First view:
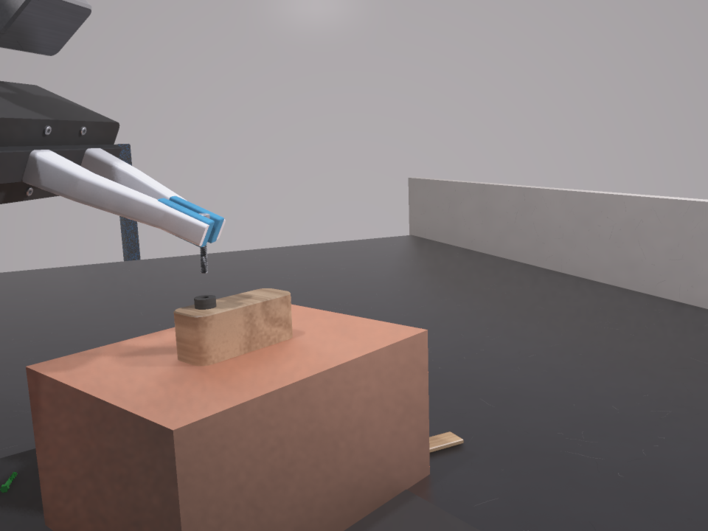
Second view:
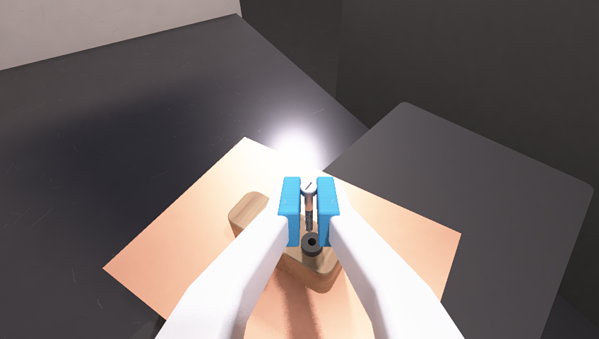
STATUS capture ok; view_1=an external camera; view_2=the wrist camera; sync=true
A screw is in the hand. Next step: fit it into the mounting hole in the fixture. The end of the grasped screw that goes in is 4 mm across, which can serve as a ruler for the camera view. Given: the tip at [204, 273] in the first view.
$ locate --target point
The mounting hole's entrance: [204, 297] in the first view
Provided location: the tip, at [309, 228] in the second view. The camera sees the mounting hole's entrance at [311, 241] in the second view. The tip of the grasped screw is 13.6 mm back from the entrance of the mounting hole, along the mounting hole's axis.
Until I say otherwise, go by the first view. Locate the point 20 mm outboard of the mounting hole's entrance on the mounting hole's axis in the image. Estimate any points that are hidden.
[202, 262]
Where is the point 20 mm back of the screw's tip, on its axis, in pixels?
[203, 237]
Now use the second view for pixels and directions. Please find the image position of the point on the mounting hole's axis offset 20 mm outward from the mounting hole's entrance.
[312, 222]
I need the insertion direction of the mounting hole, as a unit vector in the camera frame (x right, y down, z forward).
[0.01, 0.66, 0.76]
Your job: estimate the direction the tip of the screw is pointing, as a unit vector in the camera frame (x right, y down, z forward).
[0.02, 0.69, 0.72]
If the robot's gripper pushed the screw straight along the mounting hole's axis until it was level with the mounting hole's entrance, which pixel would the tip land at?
[309, 241]
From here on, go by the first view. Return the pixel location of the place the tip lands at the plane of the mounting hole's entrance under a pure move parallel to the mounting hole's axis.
[206, 296]
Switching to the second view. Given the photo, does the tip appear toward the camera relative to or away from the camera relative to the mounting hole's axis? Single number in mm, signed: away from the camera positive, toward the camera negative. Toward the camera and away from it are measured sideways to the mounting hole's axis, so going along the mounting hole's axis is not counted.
0.0
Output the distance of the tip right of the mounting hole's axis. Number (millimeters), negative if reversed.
-1.5
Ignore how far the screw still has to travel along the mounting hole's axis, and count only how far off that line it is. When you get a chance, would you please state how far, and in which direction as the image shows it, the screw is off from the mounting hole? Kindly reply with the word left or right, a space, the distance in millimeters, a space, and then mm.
left 1.5 mm
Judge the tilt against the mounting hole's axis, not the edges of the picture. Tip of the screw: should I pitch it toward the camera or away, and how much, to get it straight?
Away, 3°
